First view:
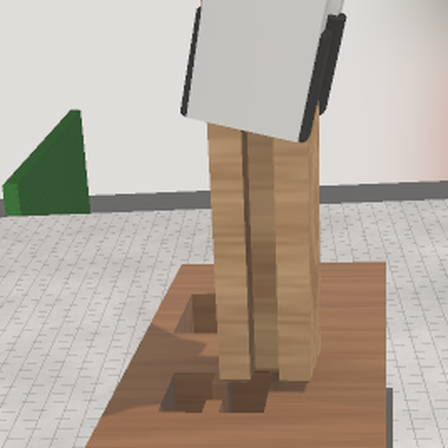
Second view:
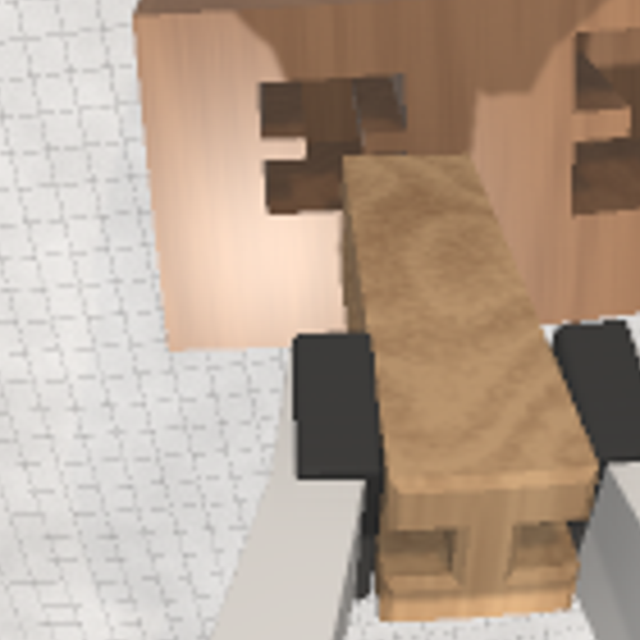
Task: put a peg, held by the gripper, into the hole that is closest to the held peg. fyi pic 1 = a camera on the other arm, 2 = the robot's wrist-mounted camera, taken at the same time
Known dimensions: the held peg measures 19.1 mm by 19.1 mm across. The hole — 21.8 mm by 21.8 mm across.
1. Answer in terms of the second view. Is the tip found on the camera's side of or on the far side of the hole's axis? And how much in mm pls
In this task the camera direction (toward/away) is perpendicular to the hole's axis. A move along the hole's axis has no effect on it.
Far side, 12.0 mm
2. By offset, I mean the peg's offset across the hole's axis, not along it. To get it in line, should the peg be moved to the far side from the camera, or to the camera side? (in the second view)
To the camera side, 12.0 mm.
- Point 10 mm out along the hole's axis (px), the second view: (338, 173)
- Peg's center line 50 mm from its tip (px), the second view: (448, 396)
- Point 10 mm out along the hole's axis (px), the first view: (214, 347)
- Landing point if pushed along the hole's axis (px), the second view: (402, 205)
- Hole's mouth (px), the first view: (217, 392)
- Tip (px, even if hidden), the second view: (403, 210)
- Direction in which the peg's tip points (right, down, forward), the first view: [0.06, 0.88, 0.47]
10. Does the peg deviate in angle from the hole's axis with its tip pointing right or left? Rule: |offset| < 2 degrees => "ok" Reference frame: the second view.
ok
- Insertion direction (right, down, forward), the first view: [0.05, 0.88, 0.47]
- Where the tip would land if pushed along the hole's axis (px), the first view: (271, 374)
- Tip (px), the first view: (271, 368)
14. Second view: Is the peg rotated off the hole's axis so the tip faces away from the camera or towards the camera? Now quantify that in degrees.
Away, 0.2 degrees
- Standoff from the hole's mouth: 1.5 mm
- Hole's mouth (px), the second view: (334, 146)
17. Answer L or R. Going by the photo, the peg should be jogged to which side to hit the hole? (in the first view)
L
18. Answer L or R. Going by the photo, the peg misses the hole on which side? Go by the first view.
R
